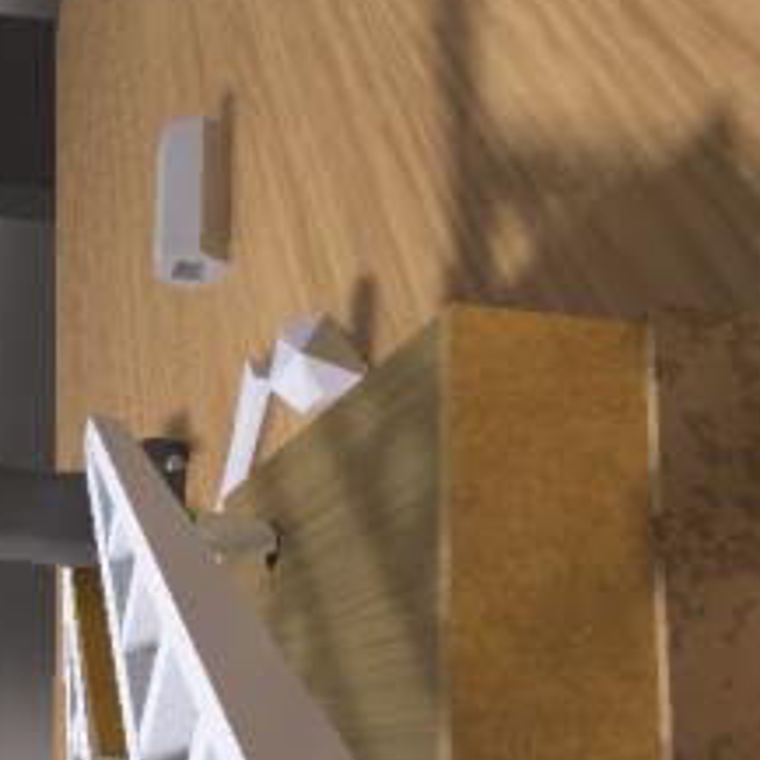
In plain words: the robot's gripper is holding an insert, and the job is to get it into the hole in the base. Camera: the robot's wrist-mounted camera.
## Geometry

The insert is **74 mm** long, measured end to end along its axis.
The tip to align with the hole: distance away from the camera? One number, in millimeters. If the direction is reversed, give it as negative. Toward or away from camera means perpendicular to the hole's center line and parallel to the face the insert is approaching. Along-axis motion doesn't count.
1

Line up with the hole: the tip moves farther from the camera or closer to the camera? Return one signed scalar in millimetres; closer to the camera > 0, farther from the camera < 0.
-1

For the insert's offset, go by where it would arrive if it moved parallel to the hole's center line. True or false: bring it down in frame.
True

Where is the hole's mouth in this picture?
x=272, y=545

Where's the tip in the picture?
x=274, y=539

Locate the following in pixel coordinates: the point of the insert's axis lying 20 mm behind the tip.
x=120, y=524

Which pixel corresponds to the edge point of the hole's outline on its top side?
x=274, y=522

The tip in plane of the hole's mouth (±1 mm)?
Yes

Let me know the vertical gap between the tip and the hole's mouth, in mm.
0

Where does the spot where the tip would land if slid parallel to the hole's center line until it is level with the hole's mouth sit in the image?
x=275, y=539
